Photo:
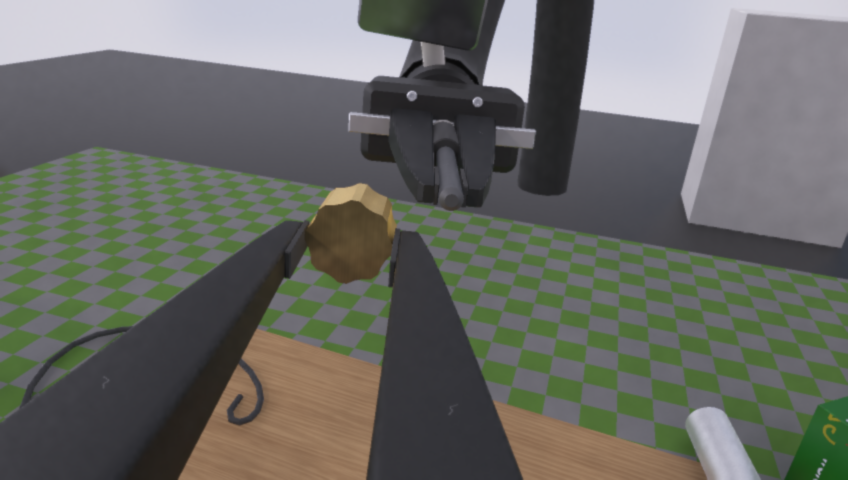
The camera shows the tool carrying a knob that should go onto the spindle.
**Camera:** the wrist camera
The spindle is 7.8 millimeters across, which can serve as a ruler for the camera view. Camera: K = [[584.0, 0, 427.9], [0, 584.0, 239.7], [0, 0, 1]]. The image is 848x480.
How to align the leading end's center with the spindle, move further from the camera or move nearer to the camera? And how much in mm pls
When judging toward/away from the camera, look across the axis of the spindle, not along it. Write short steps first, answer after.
Leading end at (357, 221), spindle at (451, 200)
Gap along the axis ≈ 5.9 mm
Pushed straight on, it lands at (359, 215)
Its miss has a component of 26.4 px further from the camera
Scale that way ≈ 3.06 px/mm
Offset = 26.4 / 3.06 = 8.6 mm
Answer: nearer, 8.6 mm

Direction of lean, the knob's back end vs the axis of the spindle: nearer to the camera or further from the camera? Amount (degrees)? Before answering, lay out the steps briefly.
If it were straight, the knob would be seen about 20° from end-on
It's seen about 18° from end-on
Its back end leans 20 - 18 = 2° nearer to the camera, so its leading end points further from the camera
Answer: nearer, 2°

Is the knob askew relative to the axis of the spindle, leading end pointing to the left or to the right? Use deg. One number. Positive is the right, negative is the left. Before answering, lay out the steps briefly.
Leading end at (357, 221)
20 mm back along its center line: (348, 242)
If it were straight, that would be at (349, 245)
The difference has a component of 0.4 px to the left
At about 3.69 px/mm, that's 0.4 / 3.69 = 0.1 mm
Its back end leans asin(0.1 / 20) = 0° that way
Answer: 0
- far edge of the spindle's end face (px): (450, 207)
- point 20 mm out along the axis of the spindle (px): (454, 221)
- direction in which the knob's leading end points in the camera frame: [0.00, -0.31, 0.95]
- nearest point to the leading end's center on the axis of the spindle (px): (452, 206)
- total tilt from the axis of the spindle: 2°
